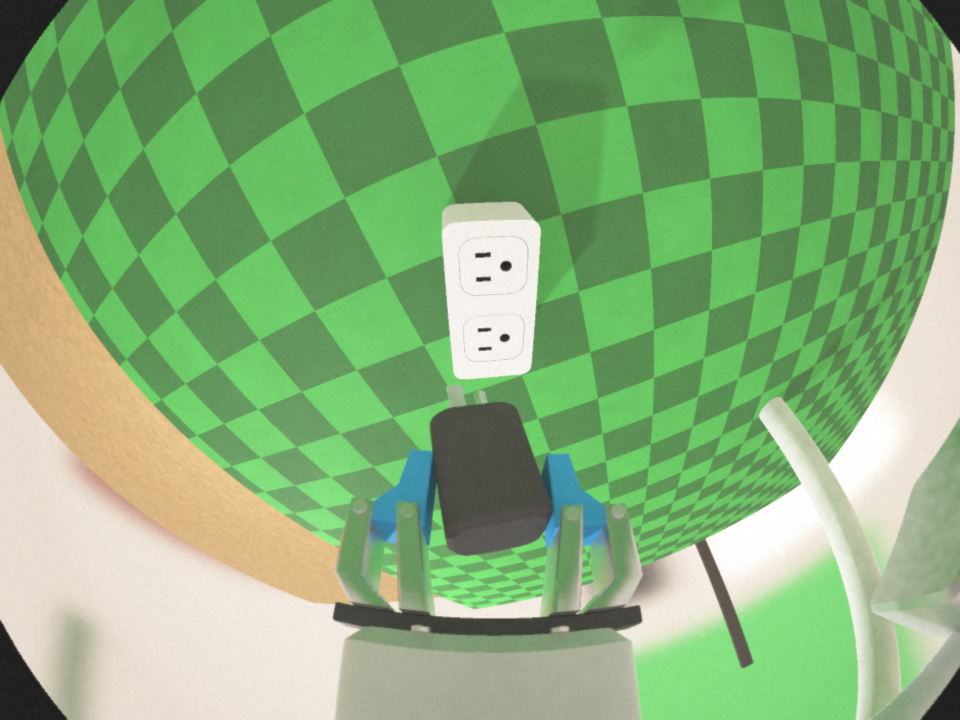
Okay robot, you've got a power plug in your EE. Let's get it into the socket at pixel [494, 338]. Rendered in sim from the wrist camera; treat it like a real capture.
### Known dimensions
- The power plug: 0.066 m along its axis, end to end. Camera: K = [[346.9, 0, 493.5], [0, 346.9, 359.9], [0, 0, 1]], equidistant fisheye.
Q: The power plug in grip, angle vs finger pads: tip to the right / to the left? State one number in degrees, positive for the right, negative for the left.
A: -12
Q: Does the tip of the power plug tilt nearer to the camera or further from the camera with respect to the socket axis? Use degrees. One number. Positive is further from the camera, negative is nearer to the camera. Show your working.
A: Tip at (466,394)
50 mm back along its center line: (489,496)
If it were straight, that would be at (477,496)
The difference has a component of 2.9 px further from the camera
At about 1.38 px/mm, that's 2.9 / 1.38 = 2.1 mm
Its tail end leans asin(2.1 / 50) = 2° that way, so its tip points nearer to the camera
Answer: -2
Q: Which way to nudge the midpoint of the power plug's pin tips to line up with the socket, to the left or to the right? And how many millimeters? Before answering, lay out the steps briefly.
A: Tip at (466,394), socket at (494,338)
Gap along the axis ≈ 45.4 mm
Pushed straight in, it lands at (460,335)
Its miss has a component of 32.9 px to the left
Scale that way ≈ 1.85 px/mm
Offset = 32.9 / 1.85 = 17.8 mm
Answer: right, 17.8 mm
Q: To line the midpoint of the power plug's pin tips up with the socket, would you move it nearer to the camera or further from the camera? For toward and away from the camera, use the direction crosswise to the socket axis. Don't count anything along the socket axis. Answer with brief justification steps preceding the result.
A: Tip at (466,394), socket at (494,338)
Gap along the axis ≈ 45.4 mm
Pushed straight in, it lands at (460,335)
Its miss has a component of 8.4 px nearer to the camera
Scale that way ≈ 1.51 px/mm
Offset = 8.4 / 1.51 = 5.6 mm
Answer: further
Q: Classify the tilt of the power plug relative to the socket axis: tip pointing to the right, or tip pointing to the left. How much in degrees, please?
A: left, 5°
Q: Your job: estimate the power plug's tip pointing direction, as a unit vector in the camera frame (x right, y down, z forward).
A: [-0.22, -0.64, 0.74]
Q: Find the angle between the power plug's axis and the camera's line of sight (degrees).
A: 47°
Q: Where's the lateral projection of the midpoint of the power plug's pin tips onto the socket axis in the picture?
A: (507,397)
